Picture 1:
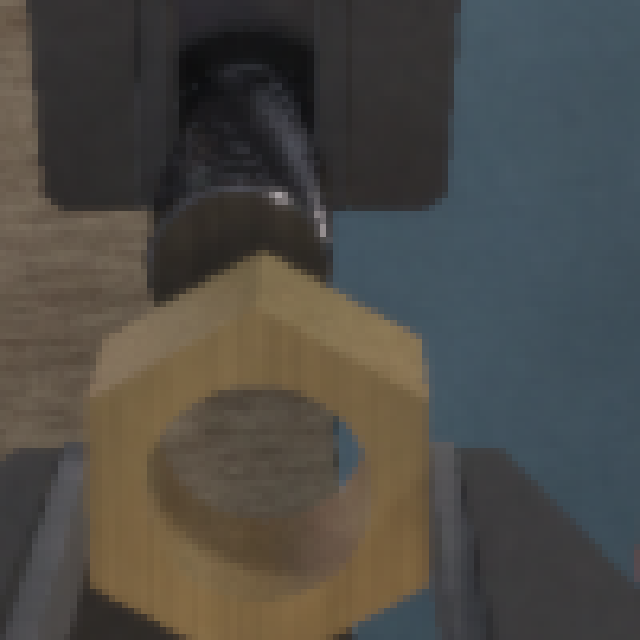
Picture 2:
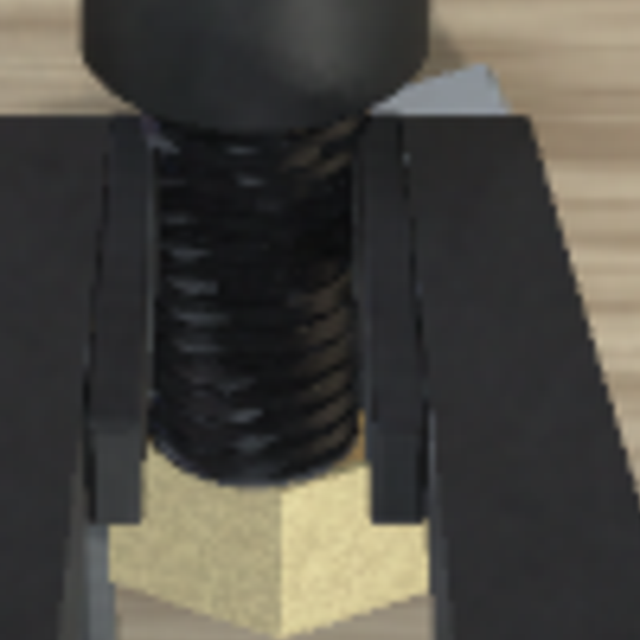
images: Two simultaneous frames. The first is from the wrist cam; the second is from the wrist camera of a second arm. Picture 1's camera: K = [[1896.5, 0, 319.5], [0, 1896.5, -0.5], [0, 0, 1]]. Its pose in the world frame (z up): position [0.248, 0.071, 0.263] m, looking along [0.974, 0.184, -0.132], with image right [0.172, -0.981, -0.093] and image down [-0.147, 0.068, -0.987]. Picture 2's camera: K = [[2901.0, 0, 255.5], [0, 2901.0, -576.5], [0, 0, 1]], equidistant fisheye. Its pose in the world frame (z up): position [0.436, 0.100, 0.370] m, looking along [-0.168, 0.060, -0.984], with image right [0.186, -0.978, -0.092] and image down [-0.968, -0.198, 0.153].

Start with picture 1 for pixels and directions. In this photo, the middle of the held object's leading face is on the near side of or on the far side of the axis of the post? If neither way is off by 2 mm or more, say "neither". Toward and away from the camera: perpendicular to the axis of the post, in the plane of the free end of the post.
Far side
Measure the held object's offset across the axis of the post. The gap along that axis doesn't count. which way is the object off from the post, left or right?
right
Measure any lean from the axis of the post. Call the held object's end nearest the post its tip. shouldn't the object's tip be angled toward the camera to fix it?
yes
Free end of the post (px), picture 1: (238, 272)
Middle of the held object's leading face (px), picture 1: (263, 421)
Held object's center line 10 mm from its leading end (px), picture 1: (258, 493)
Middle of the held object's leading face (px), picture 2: (281, 382)
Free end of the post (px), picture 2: (254, 426)
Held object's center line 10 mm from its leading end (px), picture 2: (278, 527)
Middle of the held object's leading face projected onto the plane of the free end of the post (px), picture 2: (281, 334)
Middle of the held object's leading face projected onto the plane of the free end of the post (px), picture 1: (264, 394)
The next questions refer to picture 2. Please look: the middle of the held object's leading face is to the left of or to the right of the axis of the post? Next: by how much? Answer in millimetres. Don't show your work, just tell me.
Right, 1.5 mm
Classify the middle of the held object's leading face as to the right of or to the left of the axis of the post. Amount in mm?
Right, 1.5 mm
